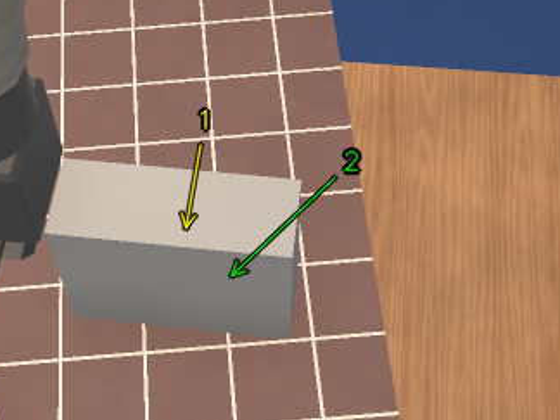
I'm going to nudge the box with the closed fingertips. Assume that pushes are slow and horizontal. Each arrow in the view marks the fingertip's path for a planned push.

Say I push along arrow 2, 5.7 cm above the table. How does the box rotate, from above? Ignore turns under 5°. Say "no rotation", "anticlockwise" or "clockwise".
clockwise
